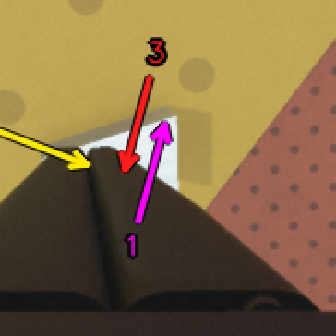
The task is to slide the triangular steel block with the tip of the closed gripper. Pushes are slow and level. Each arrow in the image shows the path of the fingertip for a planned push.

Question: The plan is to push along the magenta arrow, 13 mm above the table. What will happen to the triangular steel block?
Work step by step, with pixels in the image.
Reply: The push goes from [138, 220] to [164, 125].
In the image, it goes mostly up.
The center of mass is at [128, 149].
The push's line passes right of the center of mass.
Pushing up, right of the center of mass, turns it counterclockwise.
Answer: It slides, and turns counterclockwise by about 60° (seen from above).
